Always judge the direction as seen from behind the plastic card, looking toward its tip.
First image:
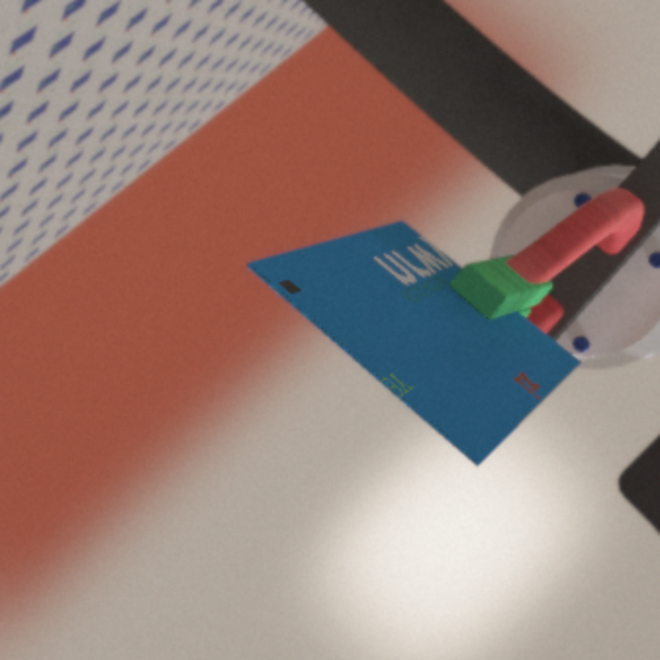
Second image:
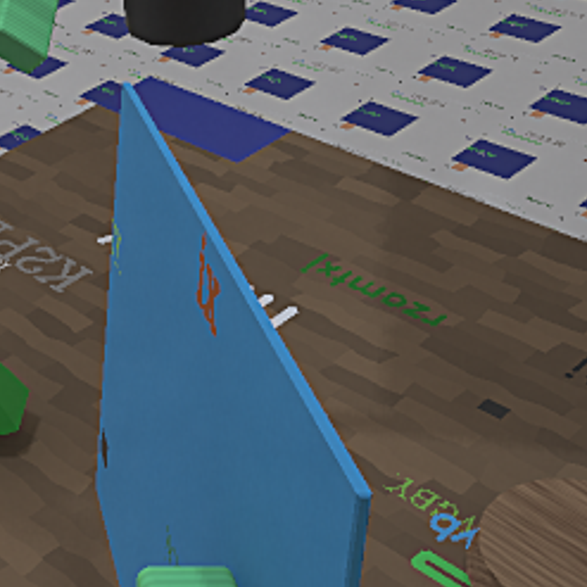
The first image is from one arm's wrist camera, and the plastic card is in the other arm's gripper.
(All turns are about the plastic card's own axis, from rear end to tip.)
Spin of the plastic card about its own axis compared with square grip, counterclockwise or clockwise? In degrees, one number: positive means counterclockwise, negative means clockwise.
-1
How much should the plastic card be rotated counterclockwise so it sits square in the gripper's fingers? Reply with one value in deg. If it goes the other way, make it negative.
1
